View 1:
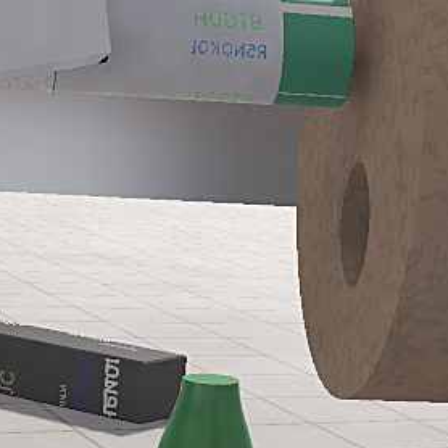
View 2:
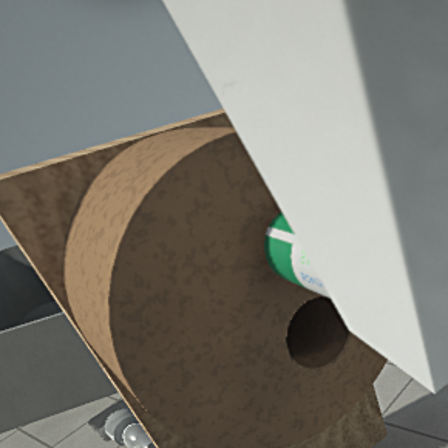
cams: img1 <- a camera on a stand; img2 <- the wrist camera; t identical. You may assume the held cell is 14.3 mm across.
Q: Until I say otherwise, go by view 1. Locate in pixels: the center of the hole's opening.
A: [352, 224]
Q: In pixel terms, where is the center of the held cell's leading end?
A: [342, 53]
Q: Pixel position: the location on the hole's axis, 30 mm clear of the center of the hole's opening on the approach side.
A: [125, 208]
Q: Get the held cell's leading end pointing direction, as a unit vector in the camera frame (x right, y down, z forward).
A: [0.95, 0.00, 0.31]
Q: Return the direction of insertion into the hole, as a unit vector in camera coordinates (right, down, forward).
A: [0.95, 0.03, 0.30]
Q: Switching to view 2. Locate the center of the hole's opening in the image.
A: [321, 333]
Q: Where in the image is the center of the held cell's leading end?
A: [296, 244]
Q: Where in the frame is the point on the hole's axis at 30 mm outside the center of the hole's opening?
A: [414, 379]
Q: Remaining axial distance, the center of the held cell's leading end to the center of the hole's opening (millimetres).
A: 3.1 mm
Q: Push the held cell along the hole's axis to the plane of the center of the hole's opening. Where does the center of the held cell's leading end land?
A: [288, 241]
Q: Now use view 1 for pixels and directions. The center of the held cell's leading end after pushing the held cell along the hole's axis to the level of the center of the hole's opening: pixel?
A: [365, 55]
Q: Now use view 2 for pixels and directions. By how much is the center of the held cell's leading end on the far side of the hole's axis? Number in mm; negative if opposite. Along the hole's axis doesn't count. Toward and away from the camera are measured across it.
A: -16.0
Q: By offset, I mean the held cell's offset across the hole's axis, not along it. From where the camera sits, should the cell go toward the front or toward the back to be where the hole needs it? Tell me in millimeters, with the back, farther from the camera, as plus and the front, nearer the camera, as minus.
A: +16.0 mm
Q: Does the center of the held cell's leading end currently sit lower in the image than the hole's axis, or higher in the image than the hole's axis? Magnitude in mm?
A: Higher, 15.4 mm
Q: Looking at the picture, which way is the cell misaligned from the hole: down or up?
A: Up
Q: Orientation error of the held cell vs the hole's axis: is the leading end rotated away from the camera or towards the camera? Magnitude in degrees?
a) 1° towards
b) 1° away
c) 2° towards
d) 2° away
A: c
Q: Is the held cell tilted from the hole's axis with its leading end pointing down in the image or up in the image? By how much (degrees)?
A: Up, 1°
